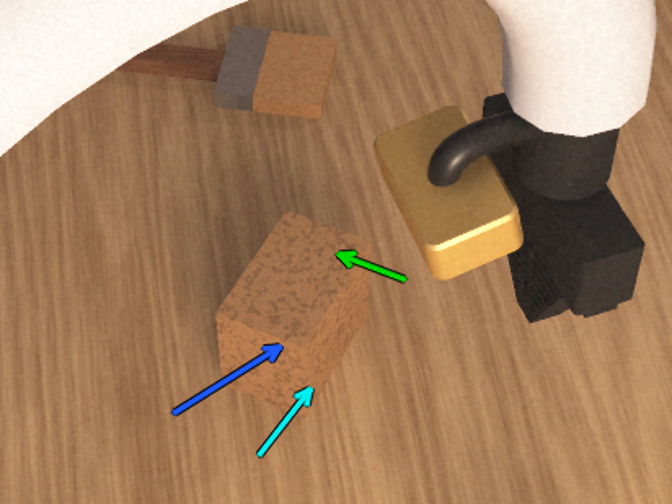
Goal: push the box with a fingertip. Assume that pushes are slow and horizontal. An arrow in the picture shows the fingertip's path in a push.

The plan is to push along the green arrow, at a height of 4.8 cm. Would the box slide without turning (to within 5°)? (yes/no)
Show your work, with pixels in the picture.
The push goes from (403, 279) to (339, 254).
In the picture, it goes mostly left.
The center of mass is at (295, 313). Projected to the push's height, it's at (295, 295).
The push's line passes above the center of mass.
Pushing left, above the center of mass, turns it counterclockwise.
Answer: no
